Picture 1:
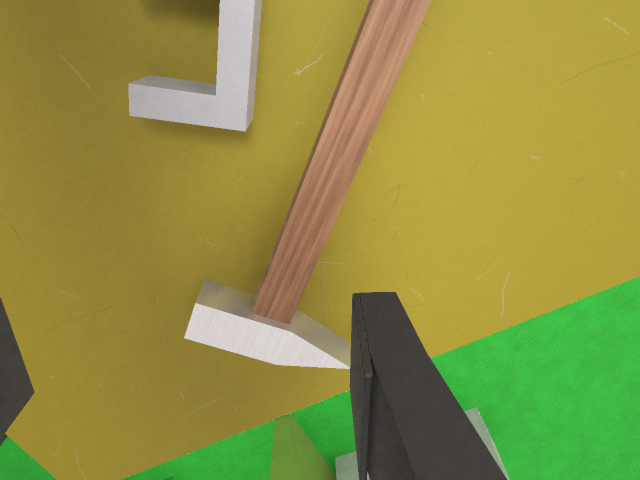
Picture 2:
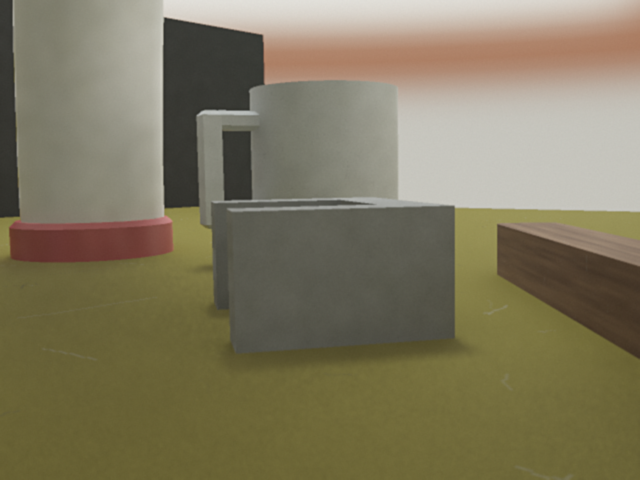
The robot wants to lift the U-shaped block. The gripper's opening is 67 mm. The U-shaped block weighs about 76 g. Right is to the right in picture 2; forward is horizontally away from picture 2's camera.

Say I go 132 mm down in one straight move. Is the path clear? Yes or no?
Yes
